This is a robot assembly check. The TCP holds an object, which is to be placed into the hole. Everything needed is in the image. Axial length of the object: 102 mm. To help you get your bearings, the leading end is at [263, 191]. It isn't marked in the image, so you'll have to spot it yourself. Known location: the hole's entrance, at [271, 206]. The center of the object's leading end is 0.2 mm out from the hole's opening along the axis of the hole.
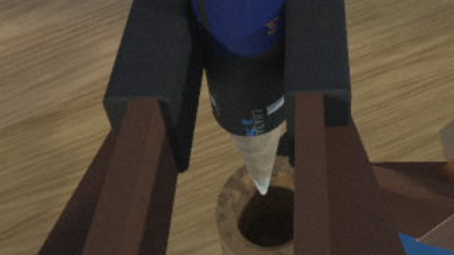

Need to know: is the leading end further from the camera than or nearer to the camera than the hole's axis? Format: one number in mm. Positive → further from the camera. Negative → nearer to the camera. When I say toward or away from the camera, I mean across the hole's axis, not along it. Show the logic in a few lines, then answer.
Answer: Leading end at [263, 191], hole at [271, 206]
Gap along the axis ≈ 0.2 mm
Pushed straight in, it lands at [263, 191]
Its miss has a component of 16.0 px further from the camera
Scale that way ≈ 3.74 px/mm
Offset = 16.0 / 3.74 = 4.3 mm
So: 4.3
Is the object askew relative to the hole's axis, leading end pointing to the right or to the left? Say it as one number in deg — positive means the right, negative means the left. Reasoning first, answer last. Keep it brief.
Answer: Leading end at [263, 191]
50 mm back along its center line: [248, 67]
If it were straight, that would be at [246, 65]
The difference has a component of 1.7 px to the right
At about 4.83 px/mm, that's 1.7 / 4.83 = 0.4 mm
Its tail end leans asin(0.4 / 50) = 0° that way
So: 0
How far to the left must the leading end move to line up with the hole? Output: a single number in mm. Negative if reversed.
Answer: -1.5
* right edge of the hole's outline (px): [307, 198]
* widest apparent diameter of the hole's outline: 76 px
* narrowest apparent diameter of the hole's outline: 70 px
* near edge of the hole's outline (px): [276, 243]
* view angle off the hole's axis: 28 degrees
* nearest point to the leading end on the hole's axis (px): [271, 205]
